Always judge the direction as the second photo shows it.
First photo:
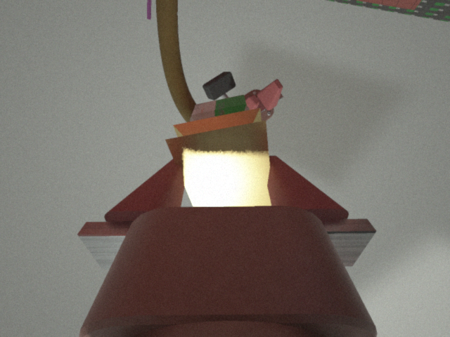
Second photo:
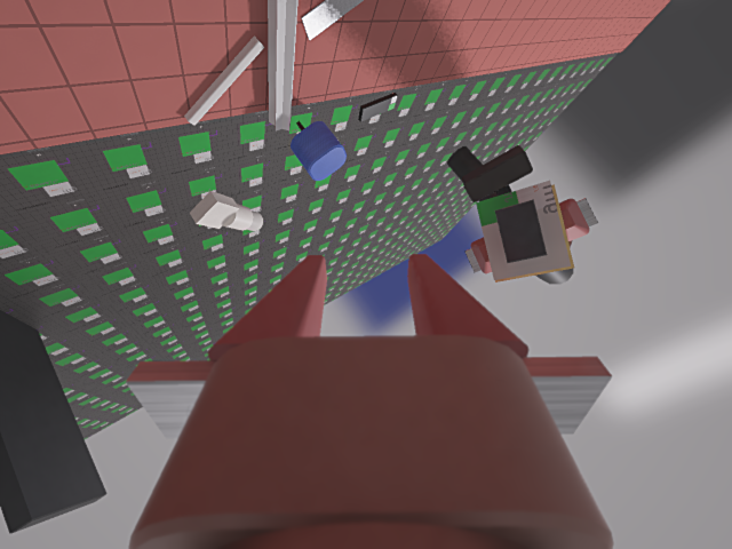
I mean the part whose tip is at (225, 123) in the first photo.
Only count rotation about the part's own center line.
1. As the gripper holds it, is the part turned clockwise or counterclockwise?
clockwise
